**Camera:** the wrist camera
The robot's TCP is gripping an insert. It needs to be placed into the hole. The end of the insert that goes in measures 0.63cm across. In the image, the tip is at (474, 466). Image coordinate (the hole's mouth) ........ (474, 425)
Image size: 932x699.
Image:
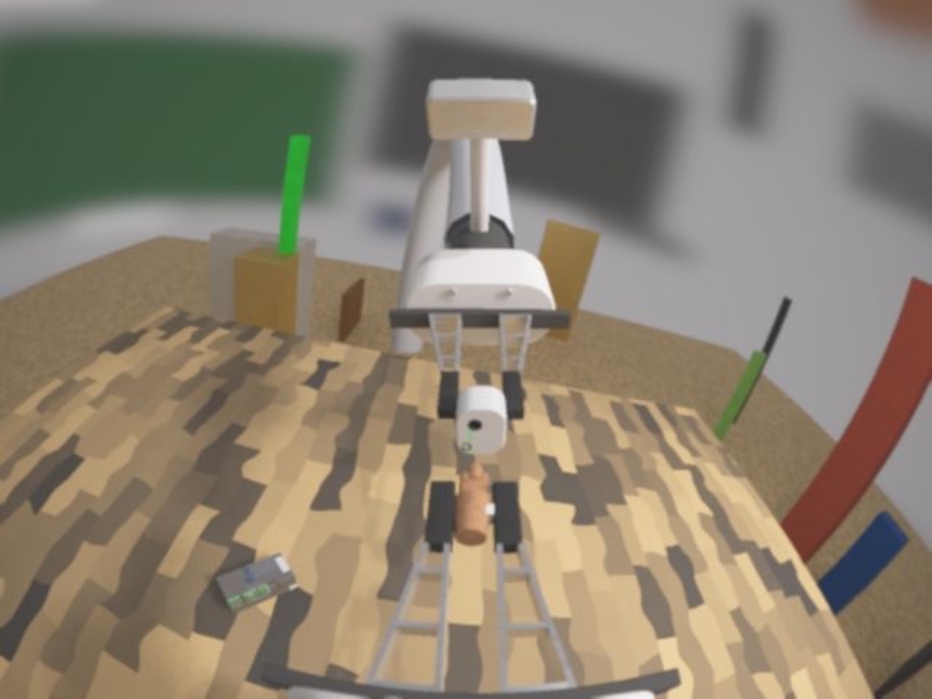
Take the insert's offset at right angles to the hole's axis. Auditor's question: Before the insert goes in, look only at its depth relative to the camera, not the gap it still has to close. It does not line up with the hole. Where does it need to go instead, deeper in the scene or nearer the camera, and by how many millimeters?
Nearer the camera, 4 mm

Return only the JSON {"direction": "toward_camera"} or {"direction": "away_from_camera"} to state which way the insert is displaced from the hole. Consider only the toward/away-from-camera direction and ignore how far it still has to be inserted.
{"direction": "away_from_camera"}

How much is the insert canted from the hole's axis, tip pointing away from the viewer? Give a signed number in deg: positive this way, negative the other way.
2.2

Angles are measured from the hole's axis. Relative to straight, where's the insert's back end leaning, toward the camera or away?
It's leaning toward the camera.

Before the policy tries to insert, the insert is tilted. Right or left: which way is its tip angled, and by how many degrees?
Right, 1.7 degrees

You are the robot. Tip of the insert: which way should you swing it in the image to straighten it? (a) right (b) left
b

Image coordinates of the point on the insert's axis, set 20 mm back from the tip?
(472, 504)

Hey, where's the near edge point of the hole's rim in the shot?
(474, 419)

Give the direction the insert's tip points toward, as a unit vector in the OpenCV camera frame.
[0.05, -0.46, 0.88]

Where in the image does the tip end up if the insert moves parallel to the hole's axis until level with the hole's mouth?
(475, 432)

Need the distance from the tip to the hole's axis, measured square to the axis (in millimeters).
4
